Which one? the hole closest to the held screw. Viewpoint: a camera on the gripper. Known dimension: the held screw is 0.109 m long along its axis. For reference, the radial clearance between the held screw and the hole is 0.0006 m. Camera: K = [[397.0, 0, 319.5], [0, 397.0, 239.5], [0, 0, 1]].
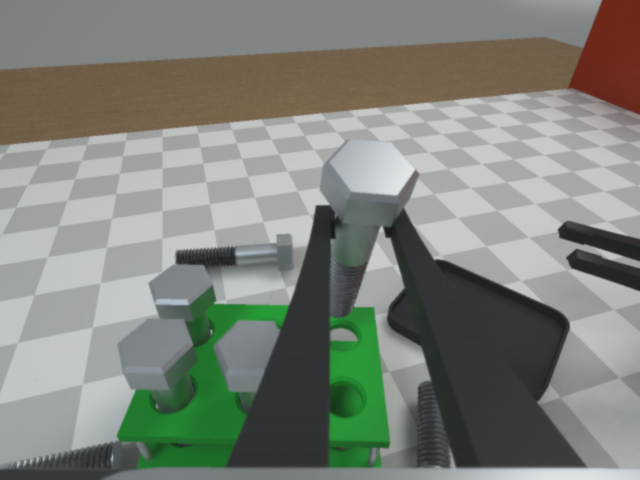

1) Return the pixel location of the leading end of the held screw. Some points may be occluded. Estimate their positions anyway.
(337, 303)

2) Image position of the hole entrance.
(341, 335)

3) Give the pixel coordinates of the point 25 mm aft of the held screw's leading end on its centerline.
(342, 282)

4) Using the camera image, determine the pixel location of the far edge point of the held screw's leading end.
(338, 289)

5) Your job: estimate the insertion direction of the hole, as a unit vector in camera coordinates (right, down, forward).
[-0.01, 0.79, 0.62]

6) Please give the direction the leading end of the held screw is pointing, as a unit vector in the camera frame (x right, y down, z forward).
[-0.08, 0.59, 0.81]

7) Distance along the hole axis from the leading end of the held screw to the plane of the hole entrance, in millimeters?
25.0 mm

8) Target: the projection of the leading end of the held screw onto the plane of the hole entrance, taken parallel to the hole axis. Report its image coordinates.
(335, 331)

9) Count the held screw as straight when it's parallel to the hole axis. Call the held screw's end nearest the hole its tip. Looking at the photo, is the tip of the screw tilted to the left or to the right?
To the left.

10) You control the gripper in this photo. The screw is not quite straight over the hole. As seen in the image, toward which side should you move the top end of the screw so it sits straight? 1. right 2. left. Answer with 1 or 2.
2

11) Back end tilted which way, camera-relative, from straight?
Toward the camera.

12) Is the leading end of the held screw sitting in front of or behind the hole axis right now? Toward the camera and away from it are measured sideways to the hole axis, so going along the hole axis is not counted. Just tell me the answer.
behind
